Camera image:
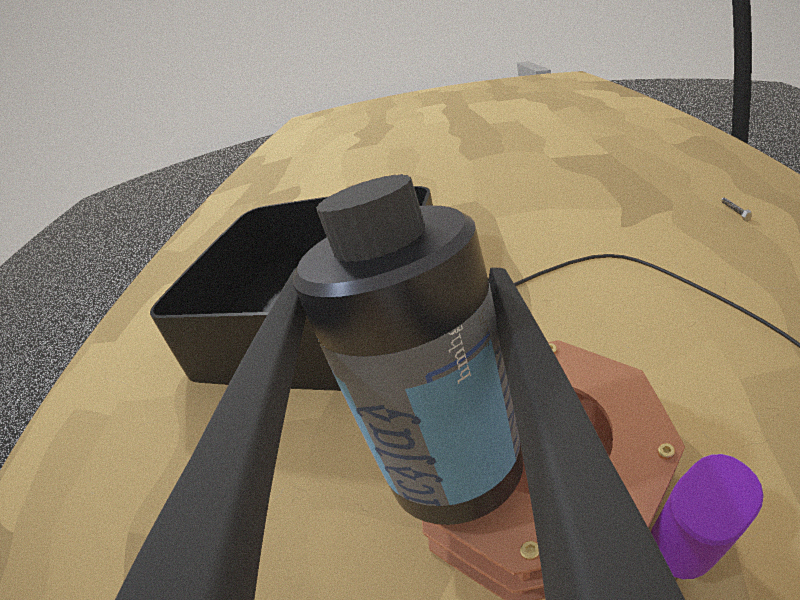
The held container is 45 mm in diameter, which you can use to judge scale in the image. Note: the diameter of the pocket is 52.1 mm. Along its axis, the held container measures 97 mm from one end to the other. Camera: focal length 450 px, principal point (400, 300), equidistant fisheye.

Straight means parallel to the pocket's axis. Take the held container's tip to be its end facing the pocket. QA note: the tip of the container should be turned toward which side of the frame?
Left
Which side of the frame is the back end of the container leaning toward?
Left
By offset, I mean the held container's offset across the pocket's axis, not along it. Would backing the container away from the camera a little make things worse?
No
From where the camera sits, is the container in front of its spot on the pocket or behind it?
in front
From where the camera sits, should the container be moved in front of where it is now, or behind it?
behind
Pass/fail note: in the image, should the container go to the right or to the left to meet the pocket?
To the right
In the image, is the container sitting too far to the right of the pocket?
No
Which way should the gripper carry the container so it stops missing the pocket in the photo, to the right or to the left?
It should carry it to the right.
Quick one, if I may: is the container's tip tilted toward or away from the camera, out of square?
Toward
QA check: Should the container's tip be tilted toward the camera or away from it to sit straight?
The tip should be tilted 6° away from the camera.
